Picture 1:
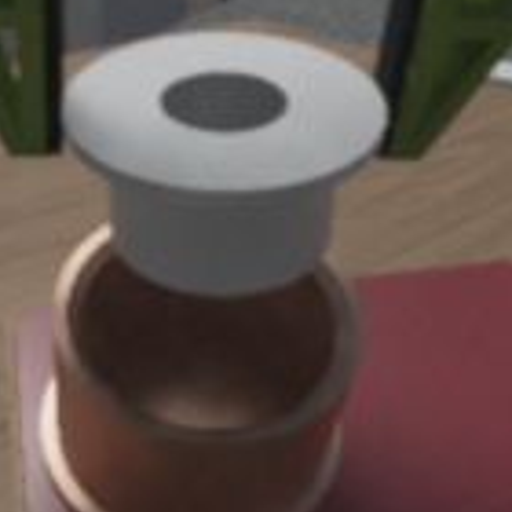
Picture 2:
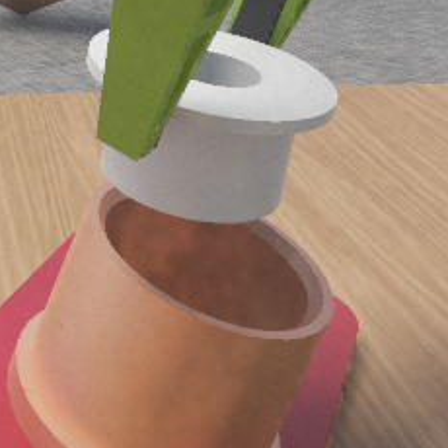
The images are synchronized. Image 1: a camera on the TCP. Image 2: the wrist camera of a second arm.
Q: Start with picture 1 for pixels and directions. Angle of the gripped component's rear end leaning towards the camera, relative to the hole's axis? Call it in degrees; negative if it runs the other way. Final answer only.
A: -9
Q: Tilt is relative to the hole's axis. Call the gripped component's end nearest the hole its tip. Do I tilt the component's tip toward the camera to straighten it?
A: No.
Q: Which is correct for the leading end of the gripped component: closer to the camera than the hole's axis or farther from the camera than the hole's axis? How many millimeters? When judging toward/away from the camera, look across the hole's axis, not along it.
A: 8 mm farther
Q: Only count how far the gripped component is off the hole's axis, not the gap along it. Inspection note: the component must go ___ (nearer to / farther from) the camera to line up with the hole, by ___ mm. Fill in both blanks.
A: Nearer to, 8 mm
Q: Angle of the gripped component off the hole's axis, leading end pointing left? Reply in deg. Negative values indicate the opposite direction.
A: -5
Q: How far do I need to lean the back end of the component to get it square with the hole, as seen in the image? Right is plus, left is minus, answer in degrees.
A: 5°
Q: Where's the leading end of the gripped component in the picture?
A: [221, 224]
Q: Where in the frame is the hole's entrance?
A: [210, 311]
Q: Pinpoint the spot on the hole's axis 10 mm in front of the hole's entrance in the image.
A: [219, 258]
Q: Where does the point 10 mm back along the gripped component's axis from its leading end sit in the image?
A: [222, 156]
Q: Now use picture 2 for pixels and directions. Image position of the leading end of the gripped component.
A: [190, 176]
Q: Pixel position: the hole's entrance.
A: [211, 249]
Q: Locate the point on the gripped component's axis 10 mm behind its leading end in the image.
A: [203, 115]
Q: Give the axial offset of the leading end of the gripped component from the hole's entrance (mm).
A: 8
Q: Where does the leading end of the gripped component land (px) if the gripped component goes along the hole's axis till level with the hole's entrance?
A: [171, 221]
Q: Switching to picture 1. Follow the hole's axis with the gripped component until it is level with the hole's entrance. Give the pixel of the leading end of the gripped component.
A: [214, 267]
